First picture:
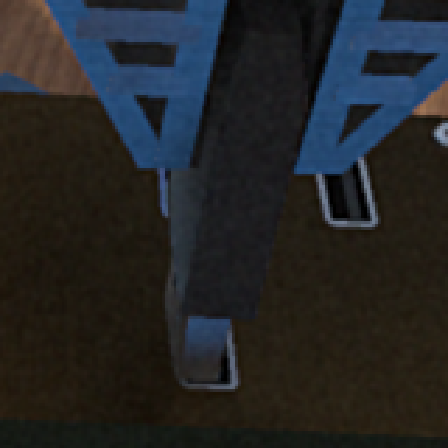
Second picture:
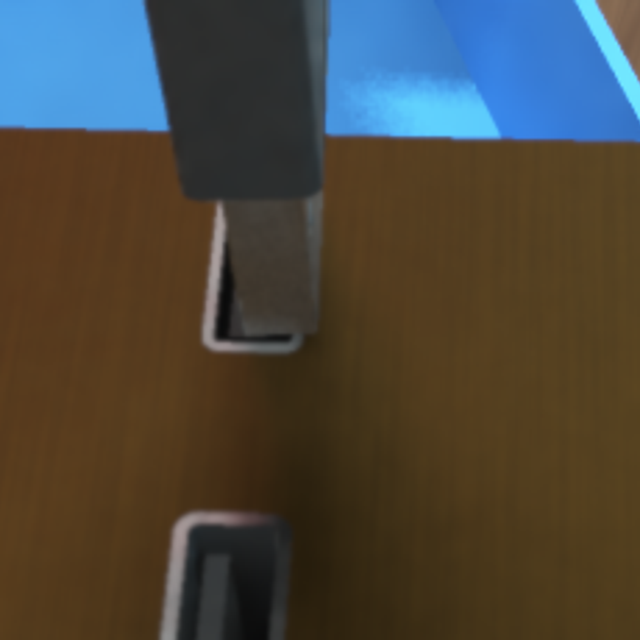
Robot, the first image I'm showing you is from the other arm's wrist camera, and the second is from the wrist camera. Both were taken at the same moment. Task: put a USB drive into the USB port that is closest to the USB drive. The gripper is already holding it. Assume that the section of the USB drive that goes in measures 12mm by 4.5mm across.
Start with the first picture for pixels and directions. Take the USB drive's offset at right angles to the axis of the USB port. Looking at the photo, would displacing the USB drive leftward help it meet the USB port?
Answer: No

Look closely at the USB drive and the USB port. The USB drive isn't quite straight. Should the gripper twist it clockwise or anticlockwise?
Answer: clockwise

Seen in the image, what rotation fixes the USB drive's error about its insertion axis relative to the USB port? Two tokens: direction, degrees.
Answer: clockwise 2

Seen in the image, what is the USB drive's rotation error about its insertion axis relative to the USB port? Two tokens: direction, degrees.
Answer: anticlockwise 2

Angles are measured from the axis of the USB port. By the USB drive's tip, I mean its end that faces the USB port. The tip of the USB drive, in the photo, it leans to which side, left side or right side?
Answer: left

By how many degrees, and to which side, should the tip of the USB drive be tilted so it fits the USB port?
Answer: 2° to the right
